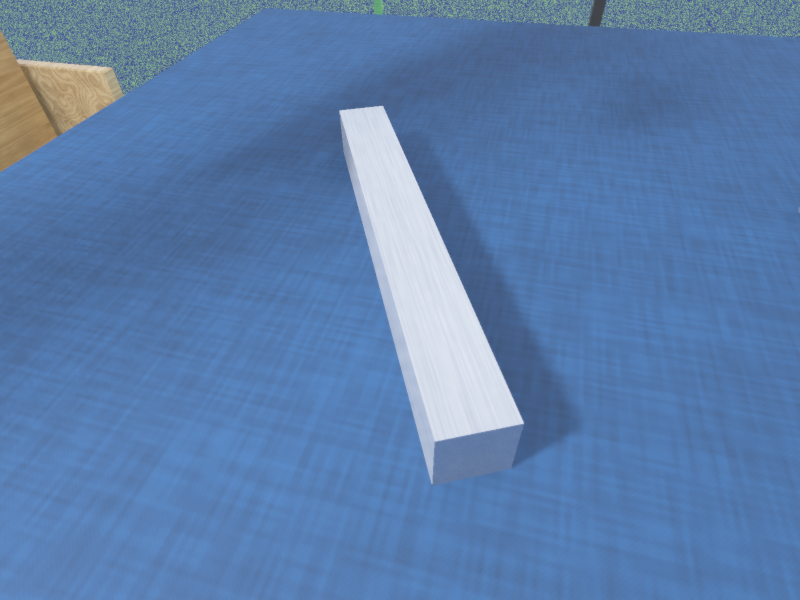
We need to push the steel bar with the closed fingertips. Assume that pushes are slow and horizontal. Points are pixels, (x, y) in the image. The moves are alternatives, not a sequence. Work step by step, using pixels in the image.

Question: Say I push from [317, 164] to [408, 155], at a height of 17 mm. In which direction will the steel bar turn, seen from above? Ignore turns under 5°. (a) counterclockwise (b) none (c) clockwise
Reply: Center of mass: [399, 237]
Looking along the push, its line passes 57 mm left of the center of mass.
Pushing on the left turns it clockwise.
Answer: c

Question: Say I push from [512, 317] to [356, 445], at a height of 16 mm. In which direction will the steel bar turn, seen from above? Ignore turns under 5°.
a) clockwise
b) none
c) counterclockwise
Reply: Center of mass: [399, 237]
Looking along the push, its line passes 62 mm left of the center of mass.
Pushing on the left turns it clockwise.
Answer: a

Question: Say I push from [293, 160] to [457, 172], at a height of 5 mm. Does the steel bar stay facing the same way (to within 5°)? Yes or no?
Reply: Center of mass: [399, 237]
Looking along the push, its line passes 68 mm left of the center of mass.
Pushing on the left turns it clockwise.
Answer: No
